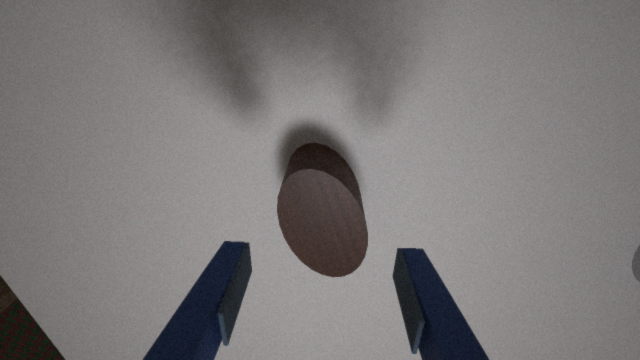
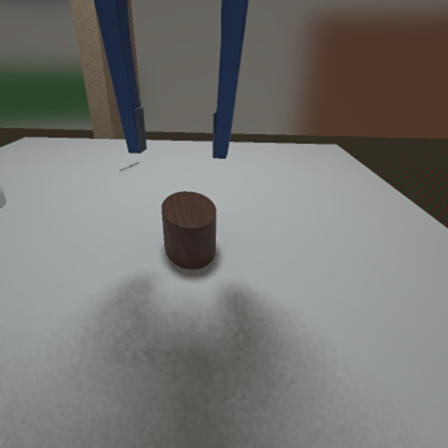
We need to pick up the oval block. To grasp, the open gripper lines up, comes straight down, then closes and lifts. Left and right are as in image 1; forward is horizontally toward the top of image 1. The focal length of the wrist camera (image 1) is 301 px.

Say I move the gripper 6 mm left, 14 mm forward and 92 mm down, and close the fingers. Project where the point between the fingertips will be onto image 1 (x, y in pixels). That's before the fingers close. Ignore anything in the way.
[317, 147]

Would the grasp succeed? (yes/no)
no
